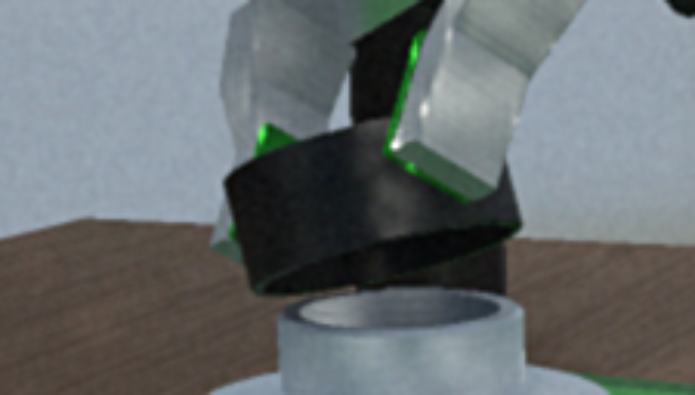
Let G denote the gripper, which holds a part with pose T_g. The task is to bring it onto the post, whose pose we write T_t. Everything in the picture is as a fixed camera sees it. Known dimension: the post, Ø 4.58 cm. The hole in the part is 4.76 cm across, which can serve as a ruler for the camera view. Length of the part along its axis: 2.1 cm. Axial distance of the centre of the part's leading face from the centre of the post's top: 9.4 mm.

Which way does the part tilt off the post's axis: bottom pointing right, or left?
right
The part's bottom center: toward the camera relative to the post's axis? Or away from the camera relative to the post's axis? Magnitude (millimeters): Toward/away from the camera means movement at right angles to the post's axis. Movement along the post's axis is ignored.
Hard to tell from this view: somewhere between 13 mm toward and 1 mm away. I'd look again from closer, or from another side.
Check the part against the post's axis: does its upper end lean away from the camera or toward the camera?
away
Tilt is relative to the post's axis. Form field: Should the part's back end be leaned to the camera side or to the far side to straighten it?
The back end should be leaned 17° to the camera side.
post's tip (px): [400, 309]
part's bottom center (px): [389, 260]
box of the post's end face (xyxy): [281, 288, 517, 331]
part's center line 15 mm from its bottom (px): [368, 182]
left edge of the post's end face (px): [281, 311]
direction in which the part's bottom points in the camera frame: [0.25, 0.97, 0.02]
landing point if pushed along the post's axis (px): [391, 310]
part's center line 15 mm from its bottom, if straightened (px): [385, 179]
